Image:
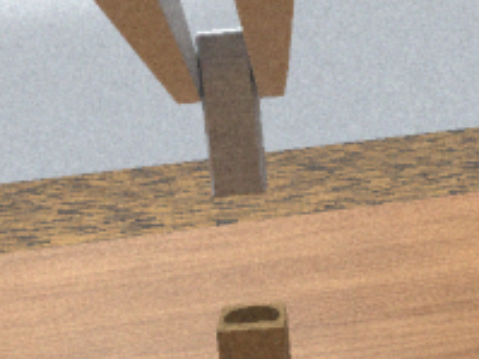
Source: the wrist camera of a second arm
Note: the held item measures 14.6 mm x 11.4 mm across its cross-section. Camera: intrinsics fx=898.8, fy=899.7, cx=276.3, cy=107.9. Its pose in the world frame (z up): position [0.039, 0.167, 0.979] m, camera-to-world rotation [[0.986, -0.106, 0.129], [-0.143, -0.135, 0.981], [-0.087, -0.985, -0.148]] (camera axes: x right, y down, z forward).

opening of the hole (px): x=252, y=316
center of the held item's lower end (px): x=240, y=191
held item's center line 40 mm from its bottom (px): x=223, y=36
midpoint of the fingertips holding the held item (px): x=231, y=88
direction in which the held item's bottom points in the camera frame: [0.10, 0.98, 0.15]
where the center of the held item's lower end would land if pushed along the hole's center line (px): x=252, y=316
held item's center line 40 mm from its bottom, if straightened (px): x=225, y=36
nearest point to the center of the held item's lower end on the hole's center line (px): x=240, y=192
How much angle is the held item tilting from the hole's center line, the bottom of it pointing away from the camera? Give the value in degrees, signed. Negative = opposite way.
0.0
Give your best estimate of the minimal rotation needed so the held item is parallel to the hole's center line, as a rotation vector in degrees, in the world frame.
[0, 1, 0]
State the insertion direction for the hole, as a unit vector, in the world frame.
[0.00, 0.00, -1.00]
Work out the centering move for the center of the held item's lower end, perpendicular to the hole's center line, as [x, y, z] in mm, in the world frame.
[0.0, -0.2, 0.0]
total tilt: 0.6°
